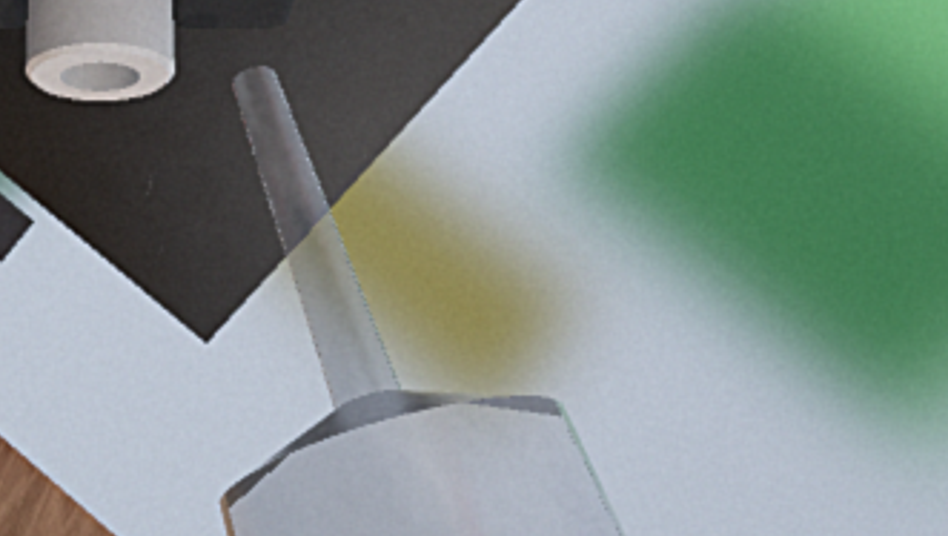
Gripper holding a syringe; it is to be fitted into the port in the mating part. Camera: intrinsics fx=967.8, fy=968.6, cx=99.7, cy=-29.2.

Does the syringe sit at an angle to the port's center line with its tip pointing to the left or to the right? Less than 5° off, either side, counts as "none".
Left
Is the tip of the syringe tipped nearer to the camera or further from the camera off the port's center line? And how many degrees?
Further, 13°
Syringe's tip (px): (253, 79)
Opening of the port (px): (100, 77)
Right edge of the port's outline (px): (140, 76)
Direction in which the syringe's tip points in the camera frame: [-0.19, -0.74, 0.64]
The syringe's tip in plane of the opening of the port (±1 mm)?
Yes
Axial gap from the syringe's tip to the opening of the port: 0.6 mm
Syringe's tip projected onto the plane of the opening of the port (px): (252, 71)
